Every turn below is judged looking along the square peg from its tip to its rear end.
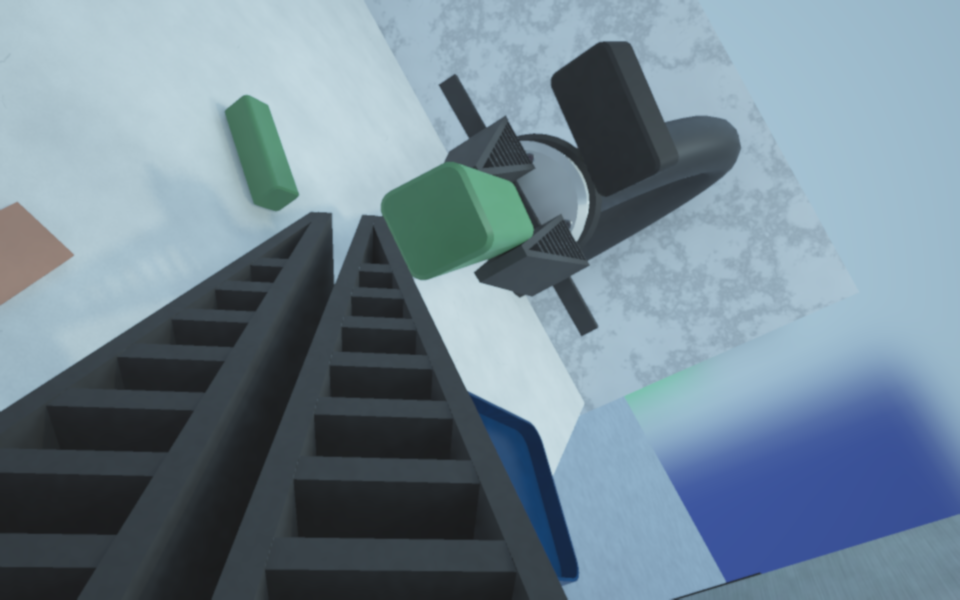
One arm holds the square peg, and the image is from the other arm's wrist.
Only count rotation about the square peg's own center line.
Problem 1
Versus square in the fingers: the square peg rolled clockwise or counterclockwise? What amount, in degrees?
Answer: 5° clockwise
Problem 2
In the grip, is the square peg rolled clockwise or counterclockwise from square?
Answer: Clockwise
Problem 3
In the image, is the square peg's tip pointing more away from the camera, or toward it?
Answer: Toward
